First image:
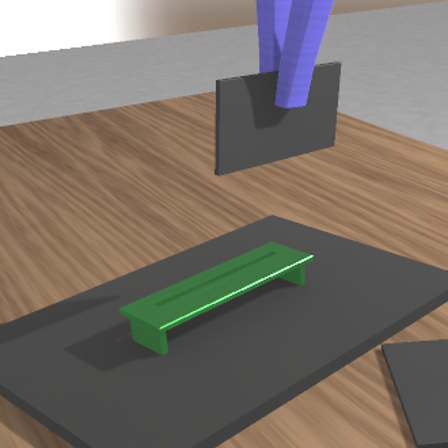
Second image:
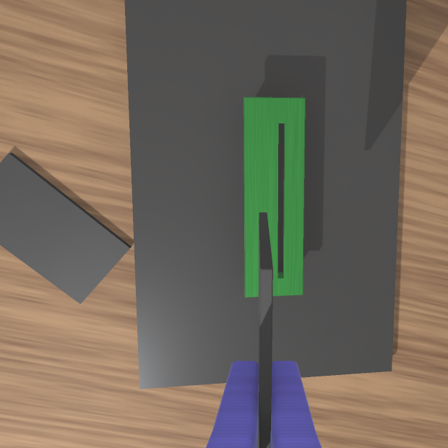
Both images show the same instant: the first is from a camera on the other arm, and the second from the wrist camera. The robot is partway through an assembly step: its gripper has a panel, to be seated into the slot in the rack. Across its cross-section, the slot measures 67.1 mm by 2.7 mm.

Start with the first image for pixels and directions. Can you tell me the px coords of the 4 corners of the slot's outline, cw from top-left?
(154, 304), (272, 251), (276, 253), (158, 306)
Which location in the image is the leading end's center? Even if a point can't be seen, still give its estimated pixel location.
(278, 159)
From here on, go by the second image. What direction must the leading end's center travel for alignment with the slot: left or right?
right
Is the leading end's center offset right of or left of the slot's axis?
left
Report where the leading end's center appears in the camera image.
(262, 321)
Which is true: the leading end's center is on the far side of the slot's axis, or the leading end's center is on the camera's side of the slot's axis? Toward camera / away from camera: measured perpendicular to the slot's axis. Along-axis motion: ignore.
far side
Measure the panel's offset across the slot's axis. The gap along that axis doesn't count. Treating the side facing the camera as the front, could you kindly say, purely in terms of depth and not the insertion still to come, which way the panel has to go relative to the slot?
Toward the front
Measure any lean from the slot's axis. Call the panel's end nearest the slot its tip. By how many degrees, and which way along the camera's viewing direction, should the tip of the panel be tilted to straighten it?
2° away from the camera
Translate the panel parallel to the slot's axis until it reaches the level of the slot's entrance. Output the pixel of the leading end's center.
(252, 263)
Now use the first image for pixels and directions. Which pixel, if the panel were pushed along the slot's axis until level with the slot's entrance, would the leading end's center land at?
(283, 264)
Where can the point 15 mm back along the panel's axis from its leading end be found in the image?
(280, 122)
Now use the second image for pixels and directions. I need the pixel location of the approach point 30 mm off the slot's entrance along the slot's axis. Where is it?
(293, 219)
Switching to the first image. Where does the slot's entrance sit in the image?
(219, 277)
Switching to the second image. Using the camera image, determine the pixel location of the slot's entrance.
(281, 202)
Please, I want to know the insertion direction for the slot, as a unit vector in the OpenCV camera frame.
[-0.10, -0.10, 0.99]
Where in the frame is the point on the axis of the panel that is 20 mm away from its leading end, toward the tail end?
(263, 372)
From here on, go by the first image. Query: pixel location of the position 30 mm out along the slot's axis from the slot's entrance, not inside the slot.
(213, 210)
